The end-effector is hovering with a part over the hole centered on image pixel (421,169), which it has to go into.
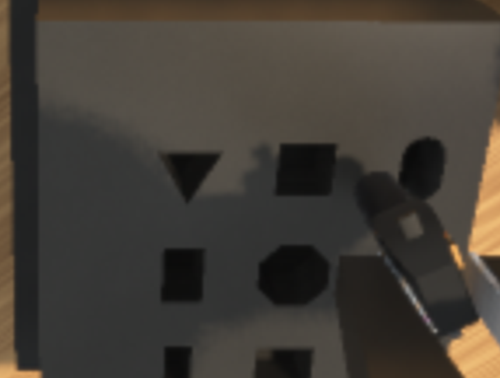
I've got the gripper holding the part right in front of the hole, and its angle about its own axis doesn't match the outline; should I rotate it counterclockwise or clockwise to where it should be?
Rotate it 28° clockwise.
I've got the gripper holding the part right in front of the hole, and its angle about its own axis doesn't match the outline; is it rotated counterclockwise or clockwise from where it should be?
It's rotated 28° counterclockwise from where it should be.
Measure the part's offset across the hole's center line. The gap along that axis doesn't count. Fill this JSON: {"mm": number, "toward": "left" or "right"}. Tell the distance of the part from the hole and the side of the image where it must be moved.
{"mm": 9.9, "toward": "right"}
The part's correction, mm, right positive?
9.9 mm
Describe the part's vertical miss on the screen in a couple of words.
Too far down
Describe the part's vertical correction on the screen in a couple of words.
Move it up
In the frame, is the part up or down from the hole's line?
It's down from the line in the frame.
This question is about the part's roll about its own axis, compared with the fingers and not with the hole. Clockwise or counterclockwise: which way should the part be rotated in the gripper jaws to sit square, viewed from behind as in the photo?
Clockwise
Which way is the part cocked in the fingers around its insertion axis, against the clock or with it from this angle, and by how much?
Against the clock, 28°
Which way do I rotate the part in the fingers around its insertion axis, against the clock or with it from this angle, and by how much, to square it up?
With the clock, 28°
